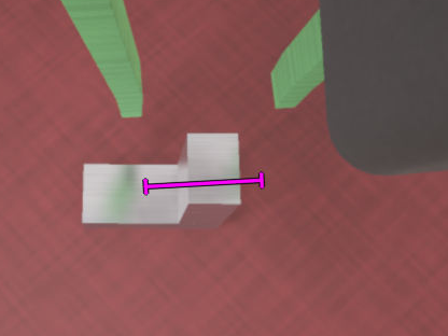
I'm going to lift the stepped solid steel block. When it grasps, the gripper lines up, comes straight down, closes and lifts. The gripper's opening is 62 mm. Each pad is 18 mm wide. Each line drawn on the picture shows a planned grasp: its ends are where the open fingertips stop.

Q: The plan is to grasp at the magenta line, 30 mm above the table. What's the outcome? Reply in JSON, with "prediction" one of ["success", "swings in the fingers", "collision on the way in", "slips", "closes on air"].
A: {"prediction": "success"}
